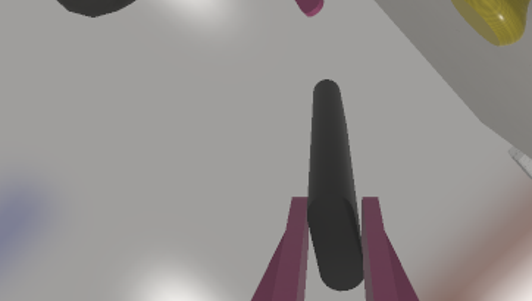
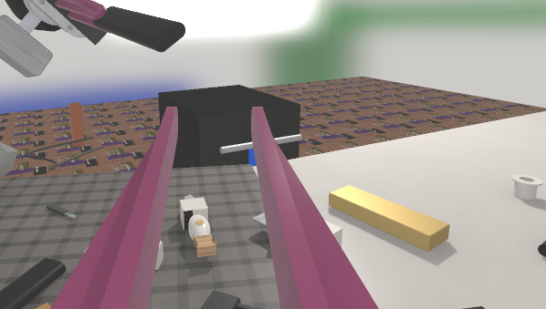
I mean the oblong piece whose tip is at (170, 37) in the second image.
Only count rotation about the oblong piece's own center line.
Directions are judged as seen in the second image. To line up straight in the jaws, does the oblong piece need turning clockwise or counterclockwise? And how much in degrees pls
11° counterclockwise
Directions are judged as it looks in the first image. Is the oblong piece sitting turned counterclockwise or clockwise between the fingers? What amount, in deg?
11° counterclockwise
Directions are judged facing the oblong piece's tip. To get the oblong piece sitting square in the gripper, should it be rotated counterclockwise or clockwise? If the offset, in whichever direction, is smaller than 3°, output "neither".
counterclockwise
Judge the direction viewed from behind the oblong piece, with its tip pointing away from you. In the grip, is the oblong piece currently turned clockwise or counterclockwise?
counterclockwise
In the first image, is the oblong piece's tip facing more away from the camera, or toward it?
away
